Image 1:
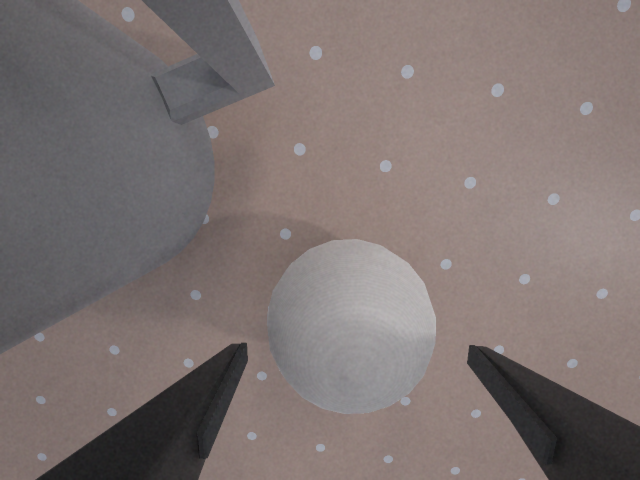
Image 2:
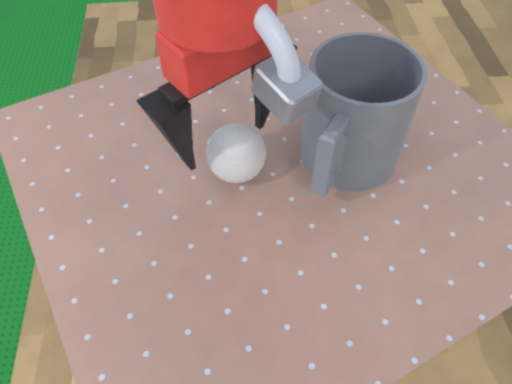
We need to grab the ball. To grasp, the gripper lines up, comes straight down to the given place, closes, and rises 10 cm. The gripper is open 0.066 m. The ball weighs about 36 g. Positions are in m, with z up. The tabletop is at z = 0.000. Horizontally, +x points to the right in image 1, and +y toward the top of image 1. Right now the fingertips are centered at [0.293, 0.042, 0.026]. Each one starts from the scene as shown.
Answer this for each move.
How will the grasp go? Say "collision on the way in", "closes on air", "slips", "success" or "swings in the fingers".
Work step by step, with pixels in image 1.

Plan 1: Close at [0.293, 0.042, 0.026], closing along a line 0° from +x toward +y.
Open fingertips: [247, 351] and [467, 353]
Their height above the table: 0.026 m
Way in: clear.
The fingers overlap it by 0.021 m from their tips.
Width at the pads: 0.045 m
Once gripped, the pads press on it about 20° from head-on.
Weight: about 36 g
Center of mass: [349, 320], 0.010 m horizontally from the middle of where it's gripped
The pads can hold that.
Answer: success

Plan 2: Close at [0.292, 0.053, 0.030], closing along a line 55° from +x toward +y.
Open fingertips: [288, 406] and [427, 230]
Their height above the table: 0.030 m
Way in: clear.
The fingers overlap it by 0.019 m from their tips.
Width at the pads: 0.046 m
Once gripped, the pads press on it about 10° from head-on.
Weight: about 36 g
Center of mass: [349, 320], 0.001 m horizontally from the middle of where it's gripped
The pads can hold that.
Answer: success
